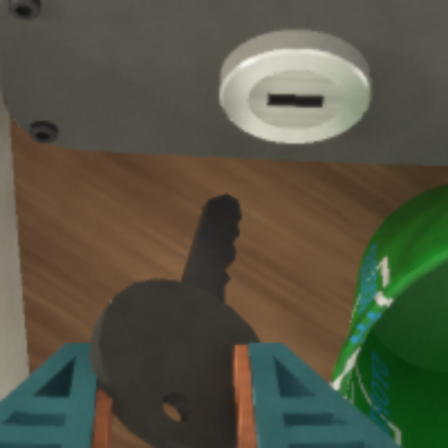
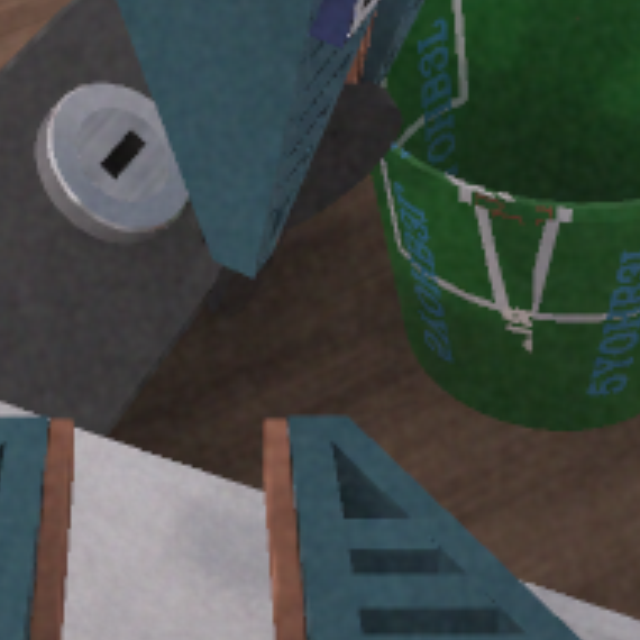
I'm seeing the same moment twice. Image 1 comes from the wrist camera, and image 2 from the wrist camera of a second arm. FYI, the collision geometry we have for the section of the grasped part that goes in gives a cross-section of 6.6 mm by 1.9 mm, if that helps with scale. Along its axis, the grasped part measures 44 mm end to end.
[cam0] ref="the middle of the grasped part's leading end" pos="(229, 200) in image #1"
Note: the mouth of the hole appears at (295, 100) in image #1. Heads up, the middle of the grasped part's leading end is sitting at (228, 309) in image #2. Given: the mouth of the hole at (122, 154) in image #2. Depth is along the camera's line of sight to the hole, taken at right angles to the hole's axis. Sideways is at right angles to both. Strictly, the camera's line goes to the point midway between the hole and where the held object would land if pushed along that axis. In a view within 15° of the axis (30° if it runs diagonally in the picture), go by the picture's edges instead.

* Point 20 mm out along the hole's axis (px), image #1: (296, 230)
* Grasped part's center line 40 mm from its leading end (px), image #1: (170, 415)
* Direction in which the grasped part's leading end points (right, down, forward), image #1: [0.21, -0.51, 0.83]
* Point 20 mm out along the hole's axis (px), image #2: (203, 75)
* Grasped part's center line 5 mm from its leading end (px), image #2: (237, 289)
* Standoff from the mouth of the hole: 2 mm
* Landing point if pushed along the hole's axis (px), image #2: (217, 318)
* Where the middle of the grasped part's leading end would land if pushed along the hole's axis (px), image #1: (229, 186)

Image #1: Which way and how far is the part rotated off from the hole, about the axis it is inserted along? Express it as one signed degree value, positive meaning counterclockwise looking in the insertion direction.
-26°

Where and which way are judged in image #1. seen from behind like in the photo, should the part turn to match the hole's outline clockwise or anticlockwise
anticlockwise

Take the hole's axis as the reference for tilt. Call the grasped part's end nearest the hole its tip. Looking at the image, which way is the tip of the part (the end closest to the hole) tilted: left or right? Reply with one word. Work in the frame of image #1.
right

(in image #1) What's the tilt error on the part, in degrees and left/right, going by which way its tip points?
8° right

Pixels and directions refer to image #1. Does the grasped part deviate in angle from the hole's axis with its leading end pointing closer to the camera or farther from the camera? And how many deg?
Farther, 16 degrees

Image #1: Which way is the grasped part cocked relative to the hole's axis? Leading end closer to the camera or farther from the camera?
Farther

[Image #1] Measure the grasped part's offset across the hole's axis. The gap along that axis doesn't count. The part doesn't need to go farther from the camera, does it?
No, it doesn't.

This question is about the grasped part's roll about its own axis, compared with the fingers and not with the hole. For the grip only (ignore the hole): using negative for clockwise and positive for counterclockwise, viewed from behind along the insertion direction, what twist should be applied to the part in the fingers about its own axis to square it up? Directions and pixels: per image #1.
28°

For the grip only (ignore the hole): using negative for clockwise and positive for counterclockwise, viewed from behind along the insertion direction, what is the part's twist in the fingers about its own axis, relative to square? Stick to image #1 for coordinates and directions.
-28°

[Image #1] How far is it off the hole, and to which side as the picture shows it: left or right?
9 mm to the left
